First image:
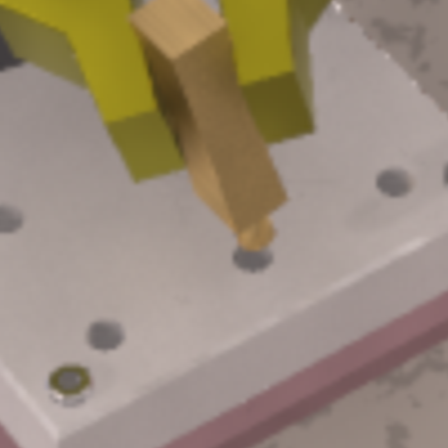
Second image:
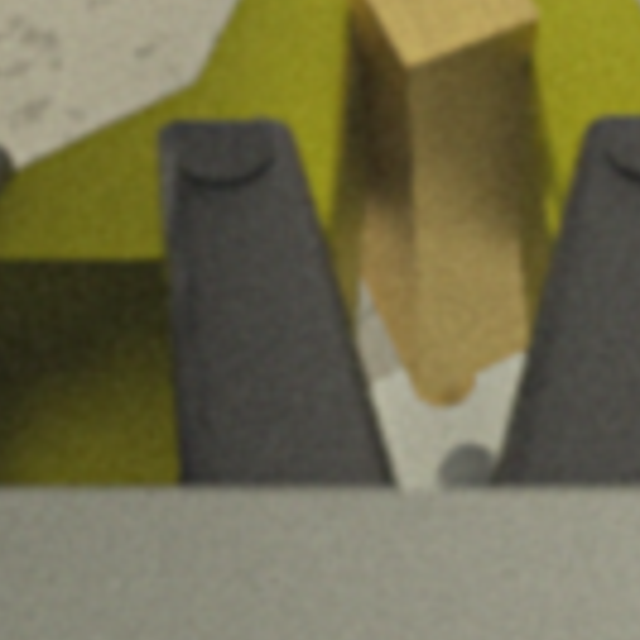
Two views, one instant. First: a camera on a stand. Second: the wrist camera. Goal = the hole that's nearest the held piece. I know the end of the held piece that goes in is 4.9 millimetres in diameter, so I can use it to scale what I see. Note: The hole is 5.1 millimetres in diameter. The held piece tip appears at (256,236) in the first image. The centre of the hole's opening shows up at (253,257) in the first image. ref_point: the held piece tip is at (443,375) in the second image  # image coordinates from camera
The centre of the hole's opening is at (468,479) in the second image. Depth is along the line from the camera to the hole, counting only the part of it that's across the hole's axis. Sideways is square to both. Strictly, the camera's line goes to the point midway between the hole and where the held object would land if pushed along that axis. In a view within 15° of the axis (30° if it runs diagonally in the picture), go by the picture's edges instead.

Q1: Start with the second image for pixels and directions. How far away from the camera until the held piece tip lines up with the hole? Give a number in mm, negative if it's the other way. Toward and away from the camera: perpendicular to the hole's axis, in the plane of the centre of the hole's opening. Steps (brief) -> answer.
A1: The second image: lower end at (443,375), hole at (468,479)
The first image: lower end at (256,236), hole at (253,257)
Let g be the gap along the axis, d the offset away from the second image's camera, and s the offset to the right in the second image
s ≈ 1.1 mm
In the second image it looks 6.4 mm out along the axis: 0.46 g + 0.89 d - 0.01 s = 6.4
In the first image it looks 2.6 mm out along the axis: 0.66 g - 0.66 d - 0.36 s = 2.6
Solving: g = 7.7 mm, d = 3.2 mm
Answer: -3.2
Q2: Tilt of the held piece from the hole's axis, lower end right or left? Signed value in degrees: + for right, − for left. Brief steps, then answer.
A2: Lower end at (443,375)
30 mm back along its center line: (438,102)
If it were straight, that would be at (337,112)
The difference has a component of 95.9 px right
At about 16.6 px/mm, that's 95.9 / 16.6 = 5.8 mm
Its top leans asin(5.8 / 30) = 11° that way, so its lower end points left
Answer: -11
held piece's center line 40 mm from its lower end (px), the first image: (178,24)
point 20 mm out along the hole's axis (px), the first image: (248,150)
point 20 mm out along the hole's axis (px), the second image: (405,327)
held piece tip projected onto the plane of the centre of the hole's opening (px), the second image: (465,431)
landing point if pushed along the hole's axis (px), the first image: (258,276)
